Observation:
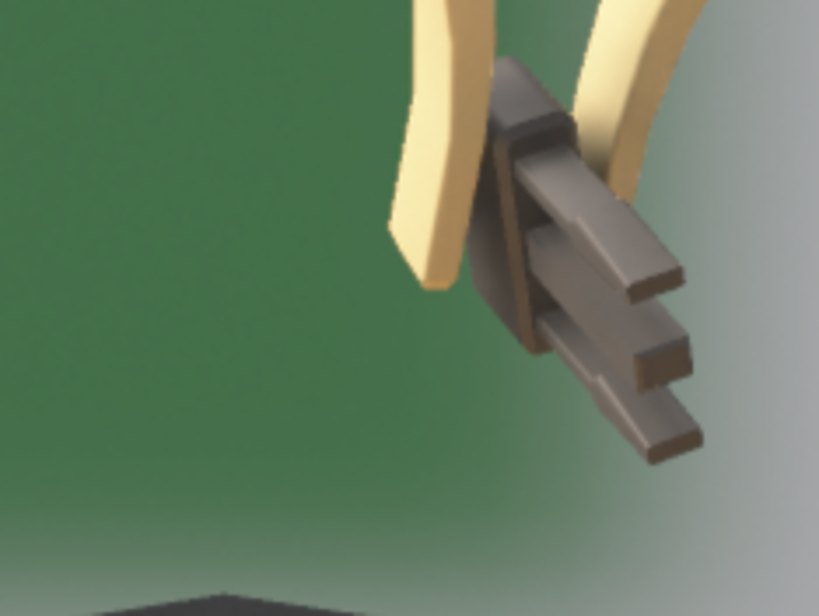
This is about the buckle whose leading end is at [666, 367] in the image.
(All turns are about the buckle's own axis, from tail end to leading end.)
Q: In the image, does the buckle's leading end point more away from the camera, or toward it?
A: Toward
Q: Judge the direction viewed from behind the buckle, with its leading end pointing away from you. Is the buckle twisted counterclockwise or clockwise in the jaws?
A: Clockwise
